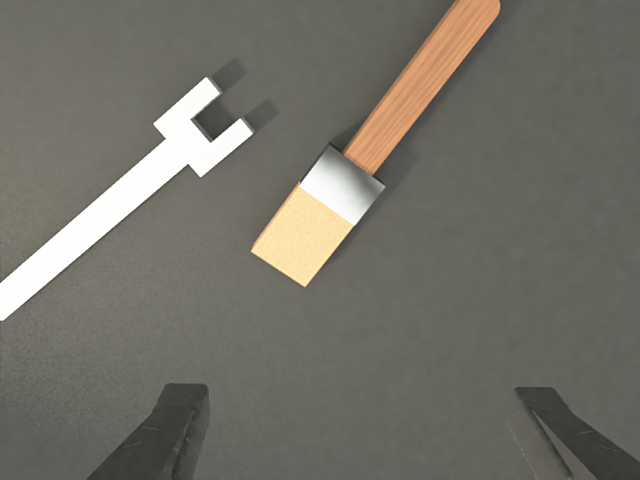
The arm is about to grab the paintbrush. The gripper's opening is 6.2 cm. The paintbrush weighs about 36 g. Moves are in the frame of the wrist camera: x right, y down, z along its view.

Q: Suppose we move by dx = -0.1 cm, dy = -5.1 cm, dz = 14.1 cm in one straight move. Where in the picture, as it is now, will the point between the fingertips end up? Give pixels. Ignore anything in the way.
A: (334, 207)

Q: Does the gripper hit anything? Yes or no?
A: No

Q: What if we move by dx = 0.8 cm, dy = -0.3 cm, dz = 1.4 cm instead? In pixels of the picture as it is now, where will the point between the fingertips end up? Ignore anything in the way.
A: (388, 370)

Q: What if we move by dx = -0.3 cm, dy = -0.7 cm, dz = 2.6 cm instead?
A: (338, 341)

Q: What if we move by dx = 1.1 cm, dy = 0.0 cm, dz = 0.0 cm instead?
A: (414, 403)
